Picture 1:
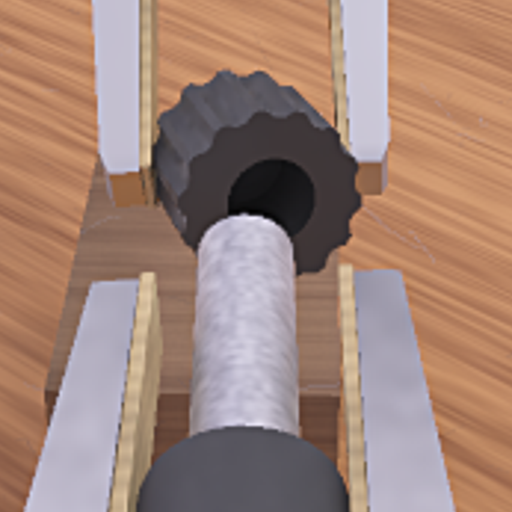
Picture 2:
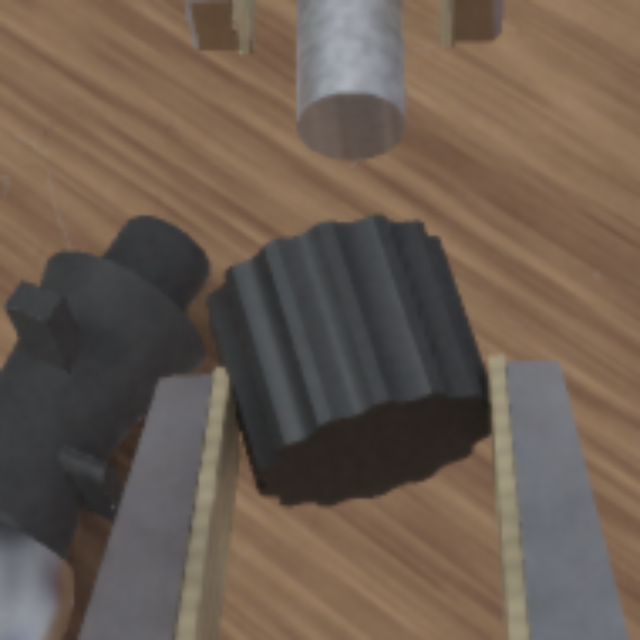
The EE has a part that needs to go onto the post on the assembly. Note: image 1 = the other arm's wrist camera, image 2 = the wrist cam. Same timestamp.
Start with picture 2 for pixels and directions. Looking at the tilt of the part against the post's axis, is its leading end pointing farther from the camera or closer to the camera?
closer
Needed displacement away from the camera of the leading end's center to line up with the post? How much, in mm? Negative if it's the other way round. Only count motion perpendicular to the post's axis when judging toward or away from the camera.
-2
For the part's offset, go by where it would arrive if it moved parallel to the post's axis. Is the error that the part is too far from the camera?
Yes
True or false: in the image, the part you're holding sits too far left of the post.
True
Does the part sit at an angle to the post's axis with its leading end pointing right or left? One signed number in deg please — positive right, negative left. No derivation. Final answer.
-15.5
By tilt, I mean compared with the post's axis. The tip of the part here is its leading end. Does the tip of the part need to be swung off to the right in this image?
Yes.
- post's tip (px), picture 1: (245, 256)
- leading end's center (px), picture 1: (271, 201)
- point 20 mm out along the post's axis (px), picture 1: (246, 149)
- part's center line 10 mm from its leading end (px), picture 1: (245, 168)
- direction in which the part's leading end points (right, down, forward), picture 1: [0.30, 0.40, -0.87]
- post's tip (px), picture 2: (351, 127)
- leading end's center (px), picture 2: (324, 280)
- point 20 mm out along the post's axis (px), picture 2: (355, 349)
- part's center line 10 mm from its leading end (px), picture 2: (362, 400)
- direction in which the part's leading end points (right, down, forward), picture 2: [-0.30, -0.89, 0.36]
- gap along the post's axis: 13 mm
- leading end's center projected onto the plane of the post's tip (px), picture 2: (323, 143)
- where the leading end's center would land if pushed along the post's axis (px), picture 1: (272, 272)
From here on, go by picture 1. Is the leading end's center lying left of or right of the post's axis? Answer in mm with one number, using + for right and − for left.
2
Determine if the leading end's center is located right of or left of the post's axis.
right
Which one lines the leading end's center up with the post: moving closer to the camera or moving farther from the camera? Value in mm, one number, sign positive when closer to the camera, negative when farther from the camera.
2
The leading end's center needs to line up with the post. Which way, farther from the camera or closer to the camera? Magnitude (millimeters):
closer, 2 mm
